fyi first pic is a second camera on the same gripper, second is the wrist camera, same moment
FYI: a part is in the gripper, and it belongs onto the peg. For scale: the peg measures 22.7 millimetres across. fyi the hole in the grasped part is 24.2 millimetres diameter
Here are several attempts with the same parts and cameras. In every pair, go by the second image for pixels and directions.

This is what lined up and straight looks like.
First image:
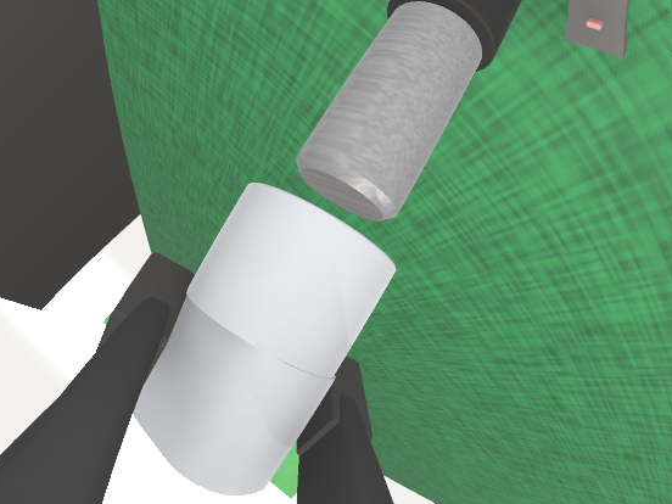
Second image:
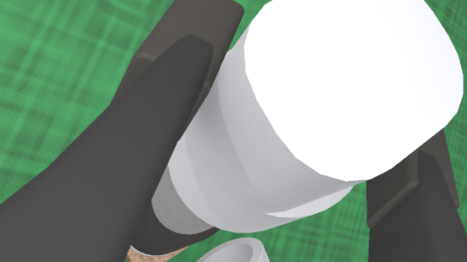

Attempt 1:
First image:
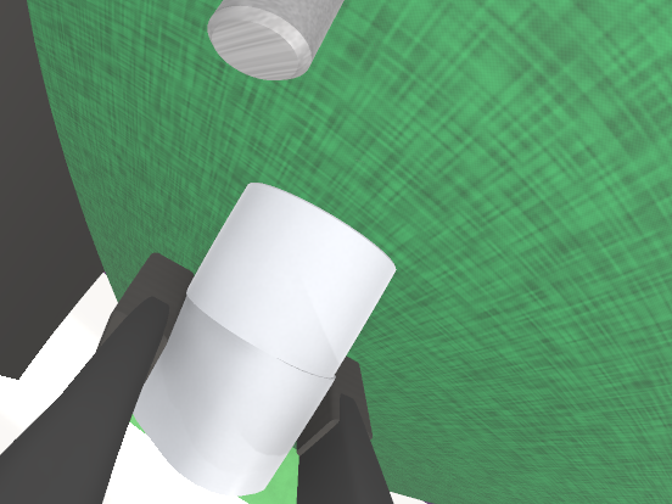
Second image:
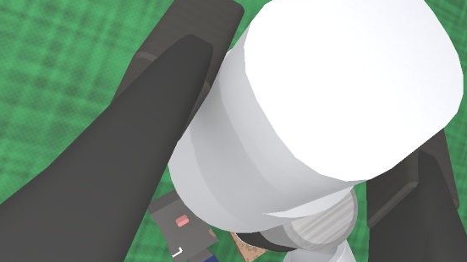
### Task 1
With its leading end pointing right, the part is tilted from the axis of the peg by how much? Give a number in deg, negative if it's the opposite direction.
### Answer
-9.5
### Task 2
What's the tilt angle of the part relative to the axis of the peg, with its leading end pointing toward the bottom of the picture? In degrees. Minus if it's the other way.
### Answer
6.5
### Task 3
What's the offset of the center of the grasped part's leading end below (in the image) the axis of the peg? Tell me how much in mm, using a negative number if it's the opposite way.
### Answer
-10.2
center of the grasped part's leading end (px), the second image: [248, 152]
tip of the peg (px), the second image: [322, 207]
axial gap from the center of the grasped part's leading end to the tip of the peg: 27.6 mm

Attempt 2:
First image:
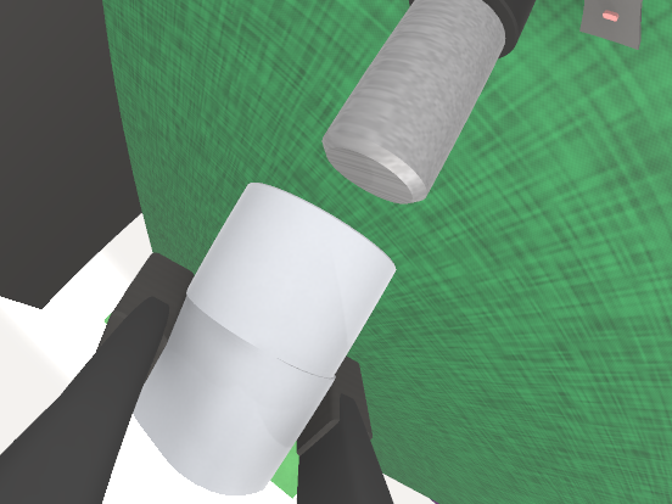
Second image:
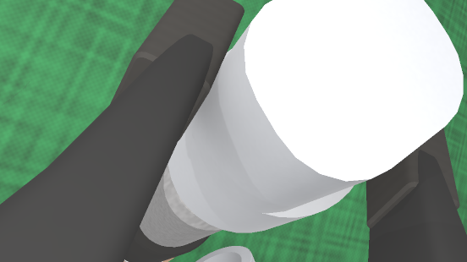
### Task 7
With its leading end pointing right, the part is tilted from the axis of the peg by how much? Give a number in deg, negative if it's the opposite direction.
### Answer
0.0
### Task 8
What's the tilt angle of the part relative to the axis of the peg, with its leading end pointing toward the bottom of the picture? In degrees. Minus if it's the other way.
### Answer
0.0
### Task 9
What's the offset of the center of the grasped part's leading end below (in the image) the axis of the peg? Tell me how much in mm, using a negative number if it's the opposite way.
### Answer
-3.1
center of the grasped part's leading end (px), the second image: [248, 152]
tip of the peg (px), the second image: [217, 177]
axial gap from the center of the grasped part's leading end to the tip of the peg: 12.7 mm

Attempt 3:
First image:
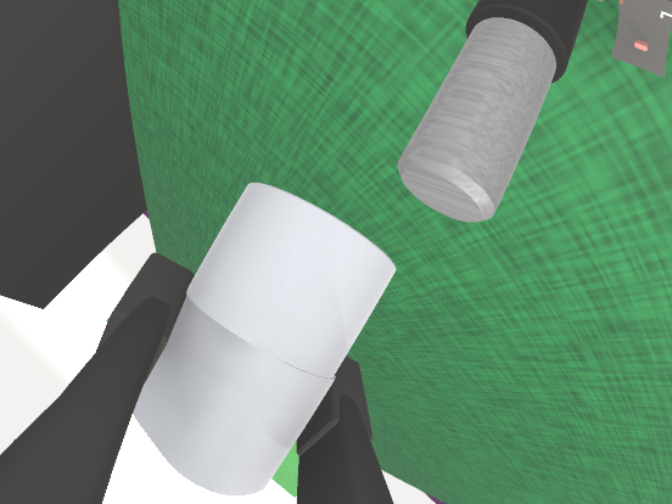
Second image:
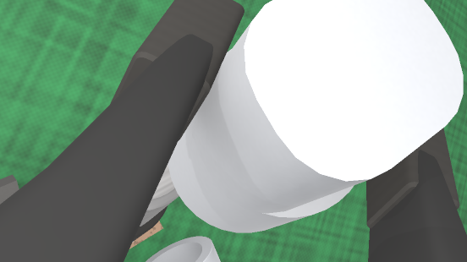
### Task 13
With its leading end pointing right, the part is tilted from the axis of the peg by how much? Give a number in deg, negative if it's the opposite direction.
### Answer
0.0
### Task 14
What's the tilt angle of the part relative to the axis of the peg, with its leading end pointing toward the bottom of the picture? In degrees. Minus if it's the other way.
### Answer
0.0
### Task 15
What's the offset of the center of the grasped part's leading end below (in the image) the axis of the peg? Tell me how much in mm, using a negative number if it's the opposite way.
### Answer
0.7
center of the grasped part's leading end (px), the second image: [248, 152]
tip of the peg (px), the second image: [147, 157]
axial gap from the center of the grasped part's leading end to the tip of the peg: 18.8 mm
